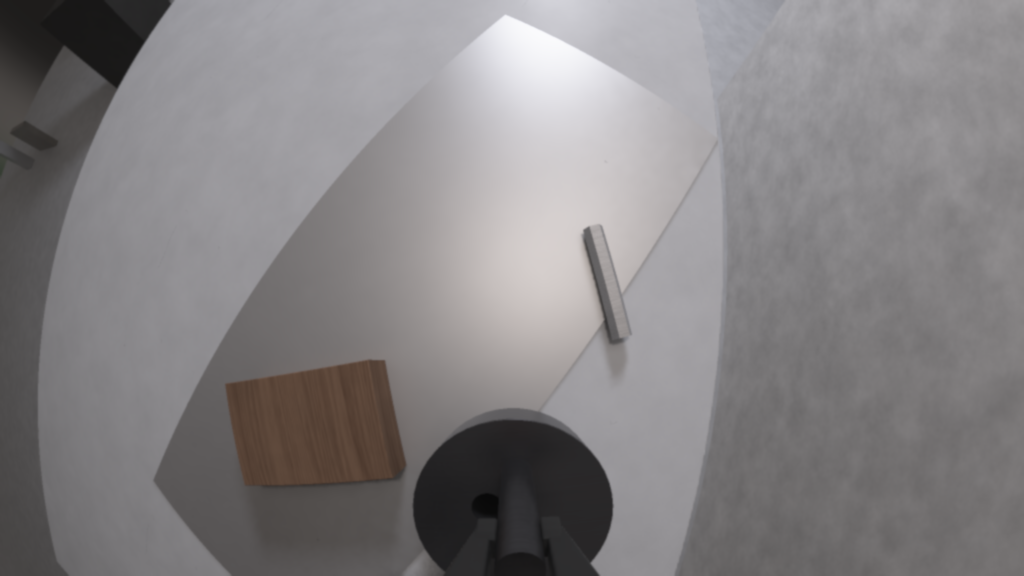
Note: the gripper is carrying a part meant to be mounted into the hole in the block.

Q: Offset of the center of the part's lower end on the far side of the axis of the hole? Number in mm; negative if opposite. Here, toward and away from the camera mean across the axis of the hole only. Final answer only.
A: -25
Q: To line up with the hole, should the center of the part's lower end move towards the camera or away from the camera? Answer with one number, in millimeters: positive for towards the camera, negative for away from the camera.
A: -25
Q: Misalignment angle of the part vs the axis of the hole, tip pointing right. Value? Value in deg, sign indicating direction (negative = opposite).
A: -1
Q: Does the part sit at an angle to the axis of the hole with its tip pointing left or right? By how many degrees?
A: 1 deg left
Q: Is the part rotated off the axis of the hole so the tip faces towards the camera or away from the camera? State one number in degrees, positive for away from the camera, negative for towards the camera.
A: -6
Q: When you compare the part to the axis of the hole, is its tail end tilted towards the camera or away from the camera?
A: away
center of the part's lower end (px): [516, 472]
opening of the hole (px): [487, 507]
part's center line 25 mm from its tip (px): [517, 489]
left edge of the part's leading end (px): [501, 470]
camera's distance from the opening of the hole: 24.7 cm
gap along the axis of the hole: 1 mm
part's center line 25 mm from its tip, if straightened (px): [516, 484]
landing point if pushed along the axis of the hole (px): [516, 471]
